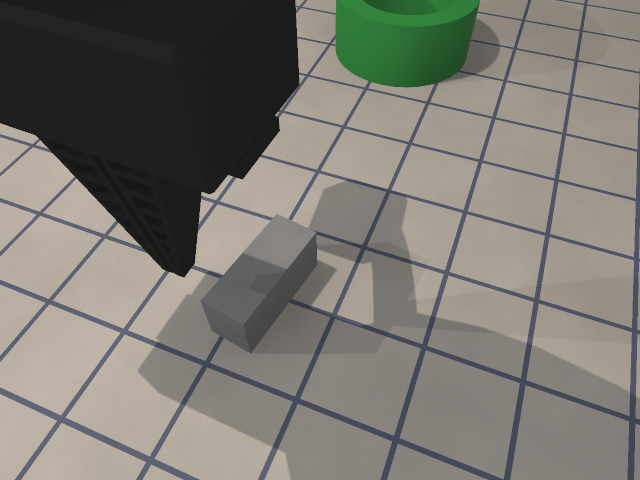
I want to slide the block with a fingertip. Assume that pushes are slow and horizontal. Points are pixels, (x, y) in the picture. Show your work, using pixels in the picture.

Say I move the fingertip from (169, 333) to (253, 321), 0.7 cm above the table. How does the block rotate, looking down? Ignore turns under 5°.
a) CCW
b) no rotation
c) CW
Center of mass: (264, 281)
Looking along the push, its line passes 1.8 cm right of the center of mass.
Pushing on the right turns it counterclockwise.
Answer: a
